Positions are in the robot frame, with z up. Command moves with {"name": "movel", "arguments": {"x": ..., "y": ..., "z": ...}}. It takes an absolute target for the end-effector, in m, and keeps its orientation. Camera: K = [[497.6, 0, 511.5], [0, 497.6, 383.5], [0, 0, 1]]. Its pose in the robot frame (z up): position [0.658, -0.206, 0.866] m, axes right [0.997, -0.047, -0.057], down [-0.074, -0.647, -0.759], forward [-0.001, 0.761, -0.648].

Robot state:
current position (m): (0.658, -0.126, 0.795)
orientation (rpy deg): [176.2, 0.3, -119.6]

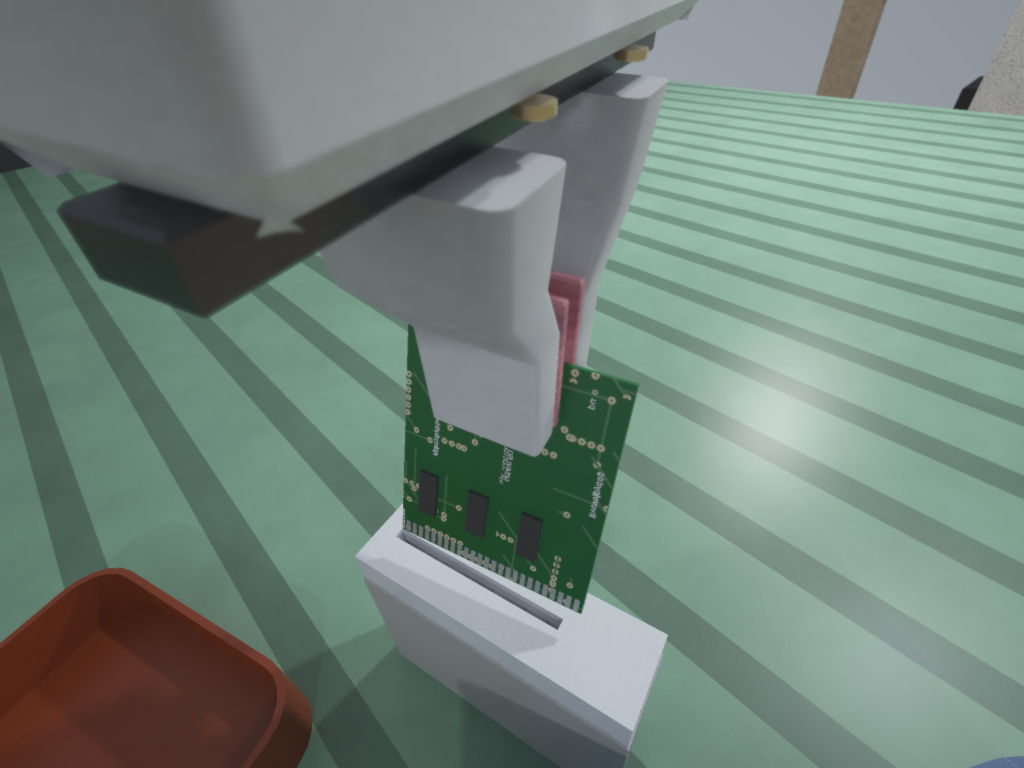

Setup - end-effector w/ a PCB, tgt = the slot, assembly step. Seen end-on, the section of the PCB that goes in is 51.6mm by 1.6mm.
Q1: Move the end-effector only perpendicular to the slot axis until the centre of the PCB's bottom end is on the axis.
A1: {"name": "movel", "arguments": {"x": 0.653, "y": -0.123, "z": 0.795}}
